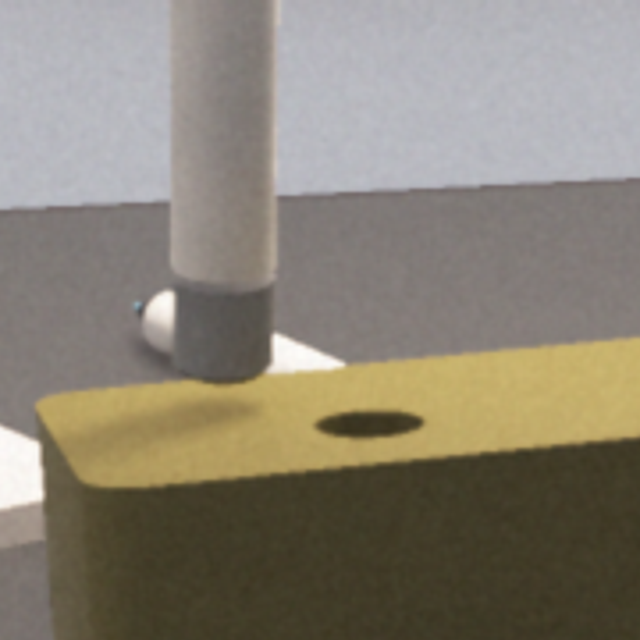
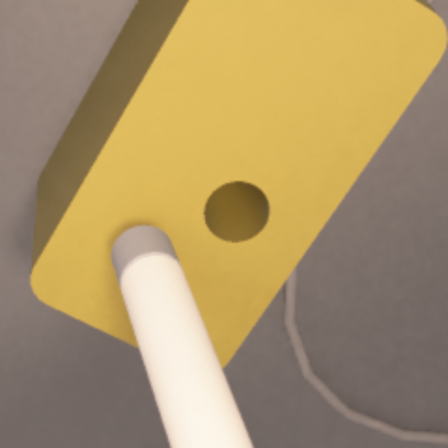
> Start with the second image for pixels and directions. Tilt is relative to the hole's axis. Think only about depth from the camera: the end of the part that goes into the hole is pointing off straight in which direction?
Toward the camera
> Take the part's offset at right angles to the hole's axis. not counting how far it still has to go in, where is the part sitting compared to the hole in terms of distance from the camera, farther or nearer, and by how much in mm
farther, 1.8 mm
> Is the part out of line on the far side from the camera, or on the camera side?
On the far side from the camera, 1.8 mm.
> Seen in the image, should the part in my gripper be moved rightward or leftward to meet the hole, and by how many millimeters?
Rightward, 15.2 mm
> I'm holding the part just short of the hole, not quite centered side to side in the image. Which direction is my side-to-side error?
Leftward.
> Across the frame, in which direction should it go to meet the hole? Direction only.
right
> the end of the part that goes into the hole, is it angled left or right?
left
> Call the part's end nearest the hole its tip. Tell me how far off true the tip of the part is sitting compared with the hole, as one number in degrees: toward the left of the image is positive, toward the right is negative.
7.2°
